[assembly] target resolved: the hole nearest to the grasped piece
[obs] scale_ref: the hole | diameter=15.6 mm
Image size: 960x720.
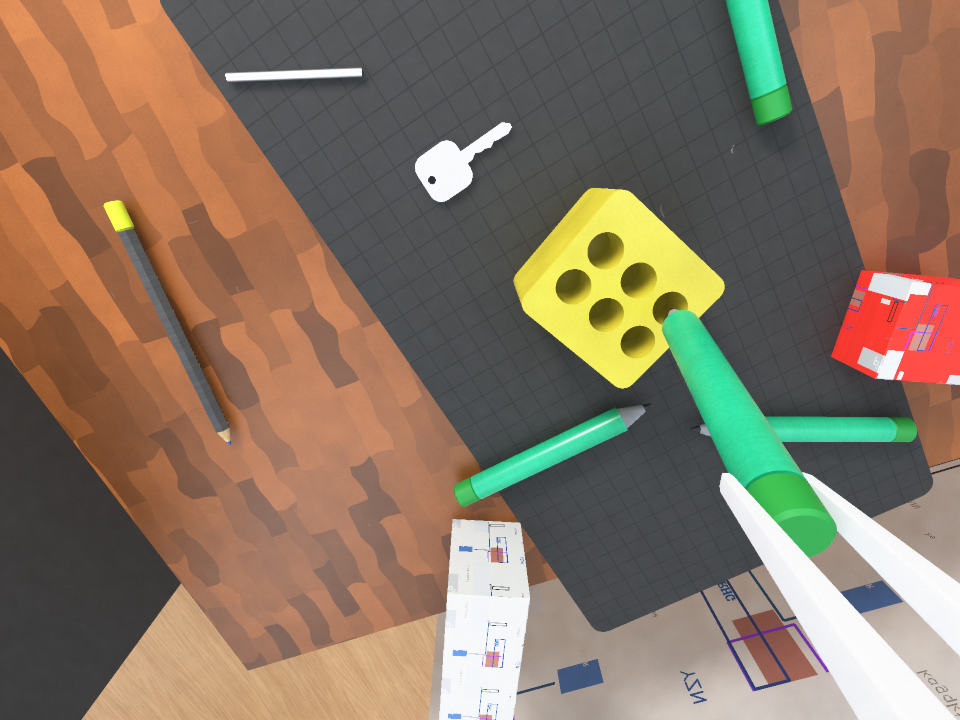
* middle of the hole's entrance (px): [670, 309]
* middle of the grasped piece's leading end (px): [671, 309]
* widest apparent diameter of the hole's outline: 37 px
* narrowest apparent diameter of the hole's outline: 32 px
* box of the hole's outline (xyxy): [652, 291, 688, 326]
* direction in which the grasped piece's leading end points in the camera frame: [0.13, -0.47, 0.88]
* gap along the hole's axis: 1.3 mm
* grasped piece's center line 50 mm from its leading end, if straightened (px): [726, 346]
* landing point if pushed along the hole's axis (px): [670, 309]
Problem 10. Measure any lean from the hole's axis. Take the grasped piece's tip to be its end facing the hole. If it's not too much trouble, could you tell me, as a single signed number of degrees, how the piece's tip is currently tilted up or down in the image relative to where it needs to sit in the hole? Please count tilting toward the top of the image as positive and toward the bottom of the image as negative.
+8°
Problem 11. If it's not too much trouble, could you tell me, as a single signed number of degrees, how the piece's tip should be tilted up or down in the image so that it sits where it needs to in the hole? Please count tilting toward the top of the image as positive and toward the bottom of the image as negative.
-8°
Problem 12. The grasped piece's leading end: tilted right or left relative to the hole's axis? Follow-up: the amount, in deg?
right, 8°
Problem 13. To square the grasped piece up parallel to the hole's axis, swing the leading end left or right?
left
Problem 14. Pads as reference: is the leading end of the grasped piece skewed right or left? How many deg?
right, 8°
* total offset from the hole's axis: 0.0 mm
